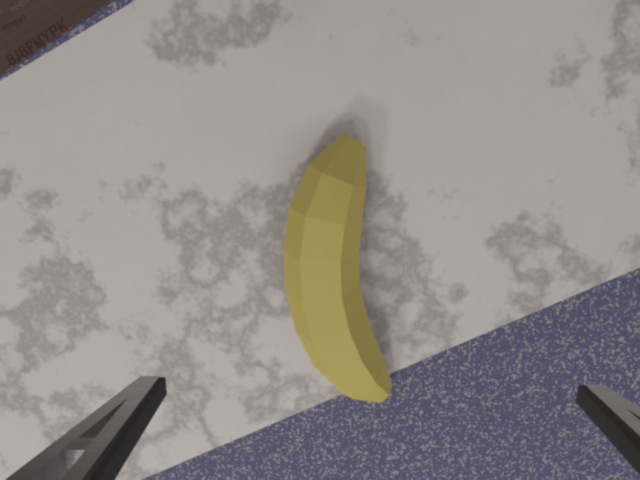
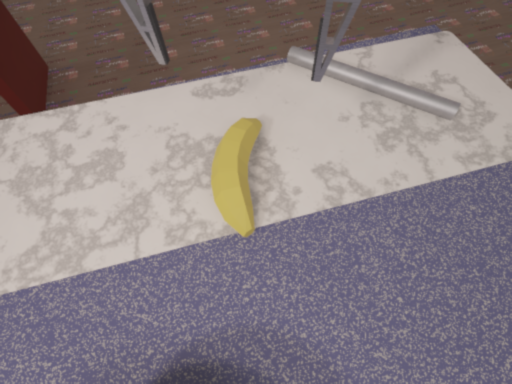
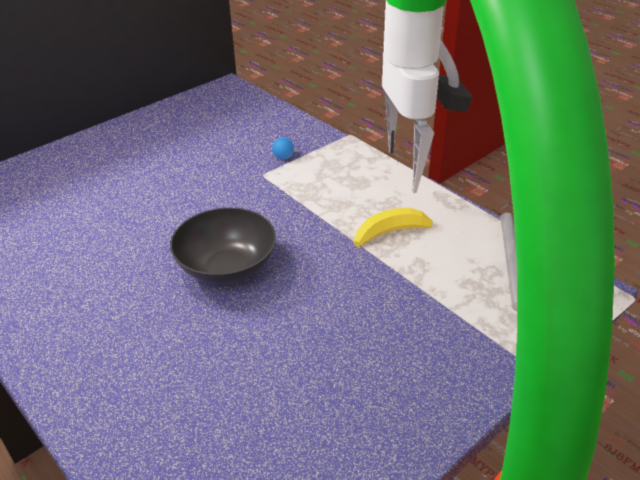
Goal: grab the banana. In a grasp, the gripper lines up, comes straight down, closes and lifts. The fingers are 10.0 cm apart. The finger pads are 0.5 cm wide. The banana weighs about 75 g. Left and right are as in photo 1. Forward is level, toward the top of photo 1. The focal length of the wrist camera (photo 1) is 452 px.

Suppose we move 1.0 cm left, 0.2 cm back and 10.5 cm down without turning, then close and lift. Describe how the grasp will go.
It's held firmly, and lifts cleanly.
